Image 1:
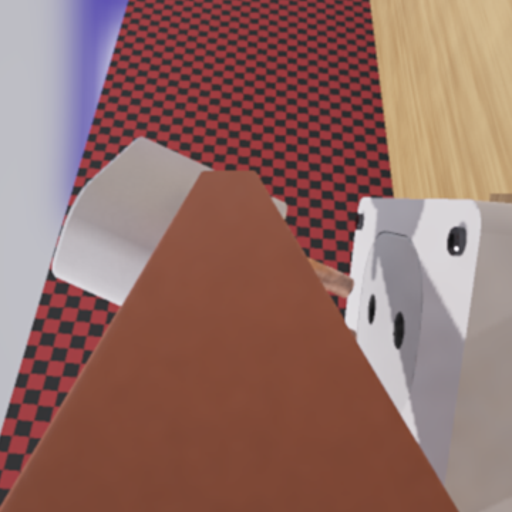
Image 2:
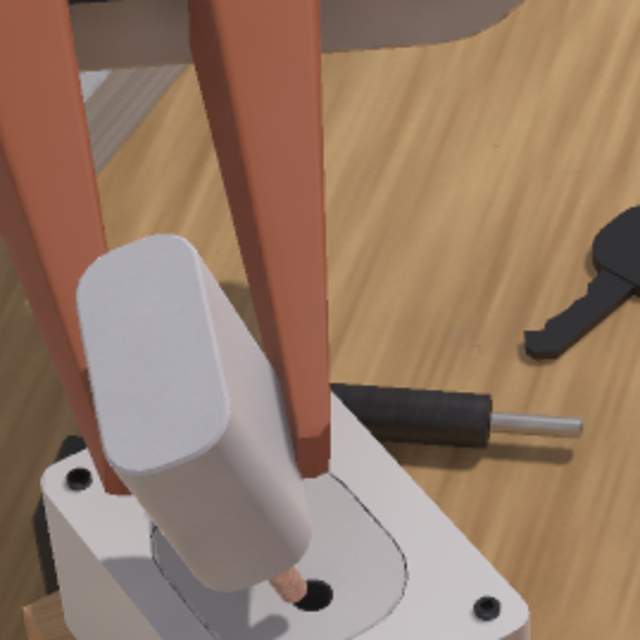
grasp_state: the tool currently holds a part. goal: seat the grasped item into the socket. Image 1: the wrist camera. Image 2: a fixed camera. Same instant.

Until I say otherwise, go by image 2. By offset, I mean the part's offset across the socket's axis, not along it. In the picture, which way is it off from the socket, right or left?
right

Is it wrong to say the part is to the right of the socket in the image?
No

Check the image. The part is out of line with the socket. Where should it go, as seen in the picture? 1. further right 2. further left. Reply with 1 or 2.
2

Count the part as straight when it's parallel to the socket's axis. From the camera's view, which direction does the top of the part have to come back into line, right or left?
Right

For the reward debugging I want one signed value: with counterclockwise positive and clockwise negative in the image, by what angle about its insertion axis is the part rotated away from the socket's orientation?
-22.9°

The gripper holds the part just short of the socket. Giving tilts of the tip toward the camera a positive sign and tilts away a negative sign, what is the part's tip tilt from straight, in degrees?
-9.3°

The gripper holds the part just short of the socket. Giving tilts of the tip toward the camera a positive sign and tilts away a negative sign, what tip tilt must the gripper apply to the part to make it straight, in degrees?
+9.3°

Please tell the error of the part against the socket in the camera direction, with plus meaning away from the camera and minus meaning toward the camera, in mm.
-1.8 mm

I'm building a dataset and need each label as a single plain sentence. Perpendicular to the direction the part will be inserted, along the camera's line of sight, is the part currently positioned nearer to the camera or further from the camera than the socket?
It is positioned nearer to the camera.

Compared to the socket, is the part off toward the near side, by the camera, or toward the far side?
Toward the near side, 1.8 mm.
